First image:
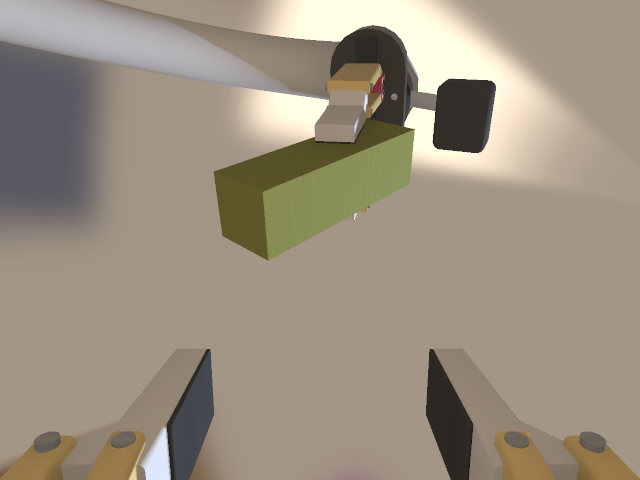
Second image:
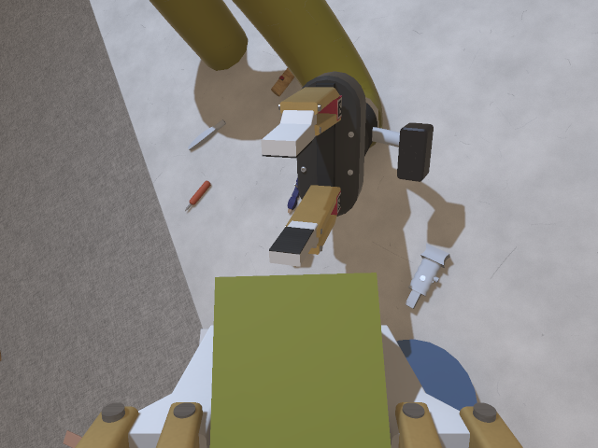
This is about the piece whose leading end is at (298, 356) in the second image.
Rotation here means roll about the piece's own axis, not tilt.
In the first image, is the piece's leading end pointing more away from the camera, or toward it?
toward
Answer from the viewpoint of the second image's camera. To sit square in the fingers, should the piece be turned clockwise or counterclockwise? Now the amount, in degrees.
clockwise, 1.6°
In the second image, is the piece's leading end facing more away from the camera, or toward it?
away
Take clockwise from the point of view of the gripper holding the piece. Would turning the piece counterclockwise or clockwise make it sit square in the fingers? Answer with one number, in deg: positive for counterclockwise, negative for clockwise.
-1.6
